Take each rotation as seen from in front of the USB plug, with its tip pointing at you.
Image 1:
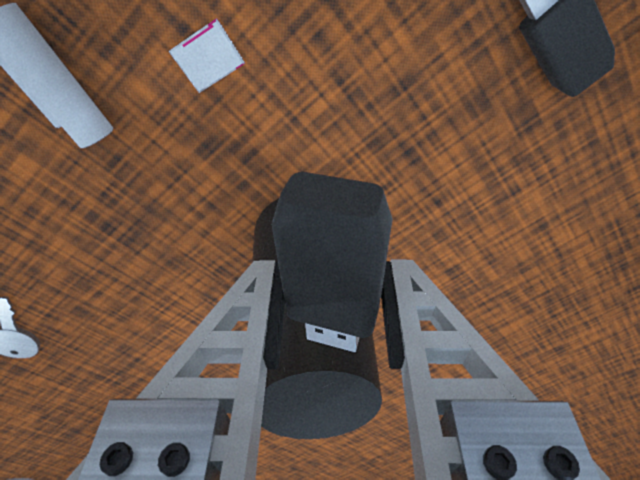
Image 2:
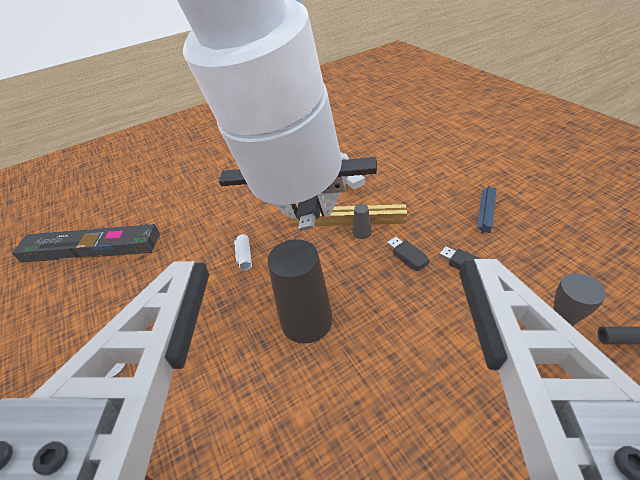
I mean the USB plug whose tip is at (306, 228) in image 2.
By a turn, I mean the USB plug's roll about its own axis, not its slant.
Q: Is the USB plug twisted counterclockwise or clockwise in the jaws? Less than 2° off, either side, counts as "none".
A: Counterclockwise
